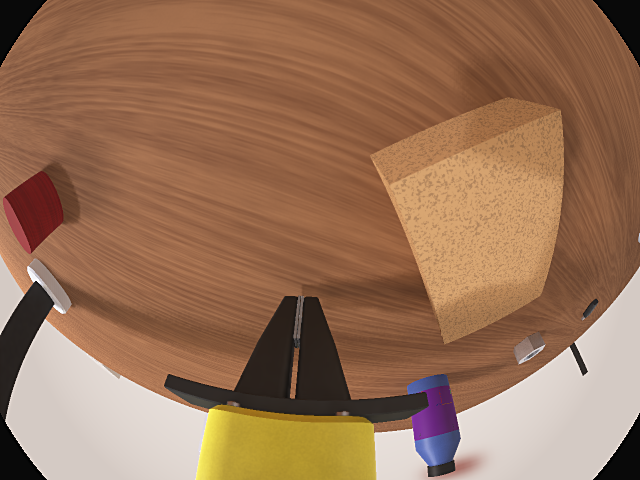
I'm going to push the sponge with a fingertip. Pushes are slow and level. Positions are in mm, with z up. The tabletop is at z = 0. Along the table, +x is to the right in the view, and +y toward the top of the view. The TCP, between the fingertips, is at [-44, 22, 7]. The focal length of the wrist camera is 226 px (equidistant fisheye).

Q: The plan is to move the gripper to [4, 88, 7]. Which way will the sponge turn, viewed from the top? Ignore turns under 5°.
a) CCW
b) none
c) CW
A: c

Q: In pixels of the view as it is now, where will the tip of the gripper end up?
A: [436, 170]
